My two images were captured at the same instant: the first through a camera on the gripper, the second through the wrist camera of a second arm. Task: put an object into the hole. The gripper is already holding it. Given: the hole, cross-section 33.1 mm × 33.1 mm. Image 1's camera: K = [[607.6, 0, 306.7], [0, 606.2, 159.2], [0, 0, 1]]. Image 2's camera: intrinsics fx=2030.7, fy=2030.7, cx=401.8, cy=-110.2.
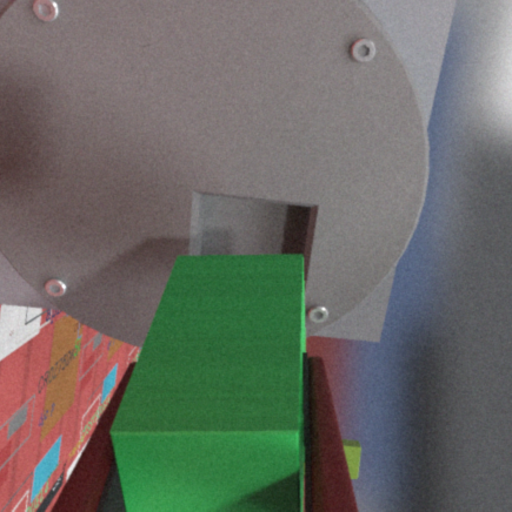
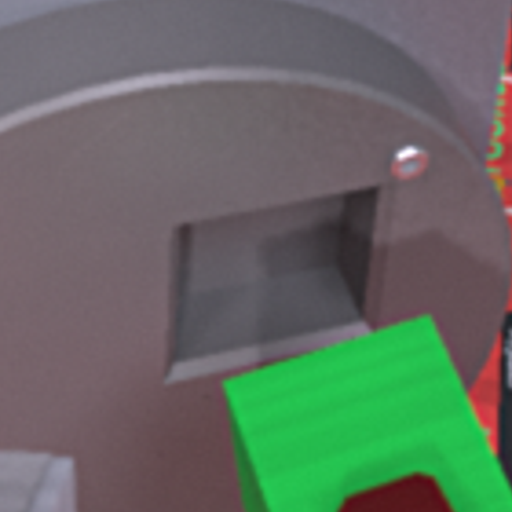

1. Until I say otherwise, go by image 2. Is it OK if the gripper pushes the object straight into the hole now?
Not yet. Turn the object 9 degrees clockwise, as seen from its rear end. Then slide it straight in.
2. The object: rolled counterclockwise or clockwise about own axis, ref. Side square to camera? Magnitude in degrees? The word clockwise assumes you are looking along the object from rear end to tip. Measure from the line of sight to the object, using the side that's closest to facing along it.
clockwise, 9 degrees
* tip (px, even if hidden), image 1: x=244, y=305
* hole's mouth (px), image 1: x=250, y=251
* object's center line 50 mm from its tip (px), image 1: x=216, y=466
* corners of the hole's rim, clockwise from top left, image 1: x=199, y=197, x=311, y=210, x=297, y=301, x=192, y=290
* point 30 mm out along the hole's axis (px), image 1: x=241, y=313
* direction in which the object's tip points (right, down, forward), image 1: [0.01, -0.39, 0.92]
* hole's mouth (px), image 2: x=279, y=284
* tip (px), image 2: x=333, y=409
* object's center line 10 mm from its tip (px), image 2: x=354, y=462
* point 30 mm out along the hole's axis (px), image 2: x=339, y=428
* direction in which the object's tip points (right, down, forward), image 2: [-0.34, -0.61, 0.72]
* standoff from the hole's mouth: 27 mm
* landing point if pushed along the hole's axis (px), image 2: x=280, y=282
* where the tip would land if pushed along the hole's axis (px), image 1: x=251, y=252
